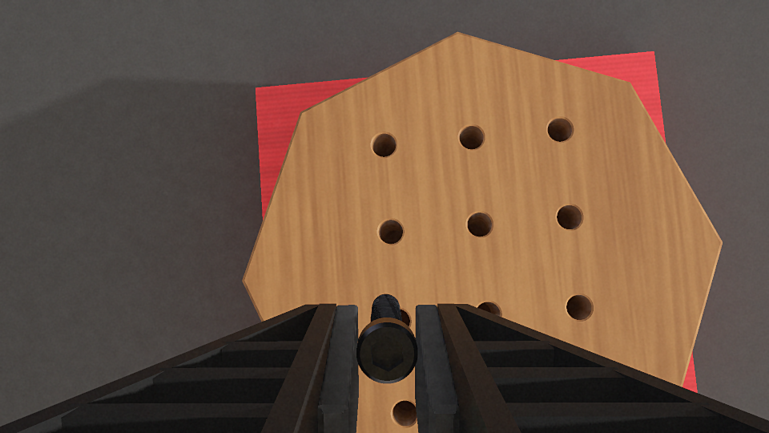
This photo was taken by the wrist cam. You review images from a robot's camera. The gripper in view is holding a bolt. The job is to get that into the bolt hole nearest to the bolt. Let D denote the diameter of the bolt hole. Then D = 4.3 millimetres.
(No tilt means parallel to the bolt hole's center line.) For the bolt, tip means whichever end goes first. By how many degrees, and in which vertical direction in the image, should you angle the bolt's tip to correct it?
9° down
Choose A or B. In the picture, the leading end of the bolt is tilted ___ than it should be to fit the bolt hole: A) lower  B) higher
B
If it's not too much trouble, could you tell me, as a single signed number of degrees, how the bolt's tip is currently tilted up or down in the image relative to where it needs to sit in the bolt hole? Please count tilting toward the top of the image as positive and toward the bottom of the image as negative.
+9°
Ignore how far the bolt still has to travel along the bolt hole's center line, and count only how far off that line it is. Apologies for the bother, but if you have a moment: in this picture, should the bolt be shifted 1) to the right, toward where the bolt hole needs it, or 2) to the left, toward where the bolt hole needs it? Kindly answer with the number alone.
1
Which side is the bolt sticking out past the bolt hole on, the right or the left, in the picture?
left
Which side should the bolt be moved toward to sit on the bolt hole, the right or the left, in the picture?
right
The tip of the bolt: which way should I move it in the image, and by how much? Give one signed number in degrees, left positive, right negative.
-3°
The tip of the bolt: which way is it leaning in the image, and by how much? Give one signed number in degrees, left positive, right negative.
3°
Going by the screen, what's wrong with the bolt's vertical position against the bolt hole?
It's high
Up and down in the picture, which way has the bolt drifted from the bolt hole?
Up
